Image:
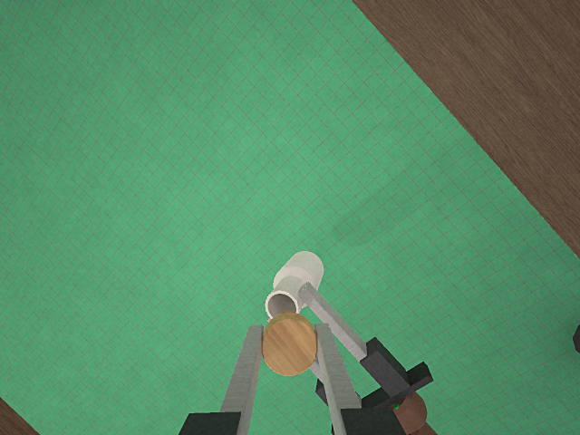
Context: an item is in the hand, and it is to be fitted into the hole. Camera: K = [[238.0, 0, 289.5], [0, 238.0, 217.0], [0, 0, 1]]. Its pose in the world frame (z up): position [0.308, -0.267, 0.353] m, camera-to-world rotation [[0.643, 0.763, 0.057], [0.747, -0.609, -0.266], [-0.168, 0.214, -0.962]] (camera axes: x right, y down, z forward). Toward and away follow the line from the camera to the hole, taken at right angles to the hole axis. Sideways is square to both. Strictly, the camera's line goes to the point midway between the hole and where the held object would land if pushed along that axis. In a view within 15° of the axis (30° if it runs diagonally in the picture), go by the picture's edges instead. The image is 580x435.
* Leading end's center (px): (289, 323)
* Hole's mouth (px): (281, 307)
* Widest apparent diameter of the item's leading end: 25 px
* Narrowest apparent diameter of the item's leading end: 25 px
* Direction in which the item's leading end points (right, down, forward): [-0.01, 0.00, 1.00]
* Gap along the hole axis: 19.6 mm
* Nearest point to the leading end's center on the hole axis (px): (274, 319)
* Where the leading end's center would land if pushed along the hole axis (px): (294, 311)
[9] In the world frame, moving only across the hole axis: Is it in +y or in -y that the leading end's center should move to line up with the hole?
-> -y
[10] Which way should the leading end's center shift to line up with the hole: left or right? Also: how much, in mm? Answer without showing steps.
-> Left, 11.8 mm
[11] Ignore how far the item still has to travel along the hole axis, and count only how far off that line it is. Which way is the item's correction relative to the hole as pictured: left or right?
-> Left
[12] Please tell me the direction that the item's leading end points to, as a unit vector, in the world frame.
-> [0.05, -0.28, -0.96]
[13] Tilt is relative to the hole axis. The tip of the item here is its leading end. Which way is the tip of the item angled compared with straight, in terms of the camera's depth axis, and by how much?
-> Away from the camera, 14°
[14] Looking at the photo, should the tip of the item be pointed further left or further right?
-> It should be pointed further right.
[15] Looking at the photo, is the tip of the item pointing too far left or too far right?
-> It's pointing too far left.
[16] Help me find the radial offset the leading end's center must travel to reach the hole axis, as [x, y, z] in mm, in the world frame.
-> [-9.1, -8.4, -1.3]
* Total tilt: 17°
